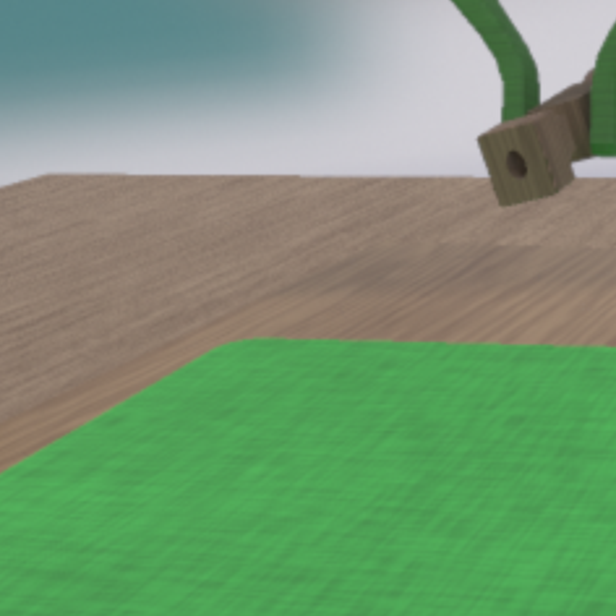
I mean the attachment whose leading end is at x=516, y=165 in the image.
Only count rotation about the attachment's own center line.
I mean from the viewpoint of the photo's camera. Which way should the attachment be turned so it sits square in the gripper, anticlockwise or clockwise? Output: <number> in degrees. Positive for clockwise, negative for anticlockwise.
13
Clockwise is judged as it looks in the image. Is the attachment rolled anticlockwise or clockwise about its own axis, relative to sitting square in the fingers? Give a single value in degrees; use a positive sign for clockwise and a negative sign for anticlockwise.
-13
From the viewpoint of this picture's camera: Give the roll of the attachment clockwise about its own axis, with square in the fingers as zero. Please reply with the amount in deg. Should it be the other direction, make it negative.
-13
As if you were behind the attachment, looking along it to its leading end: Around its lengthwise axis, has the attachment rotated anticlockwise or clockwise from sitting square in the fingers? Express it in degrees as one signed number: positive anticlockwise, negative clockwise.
-13
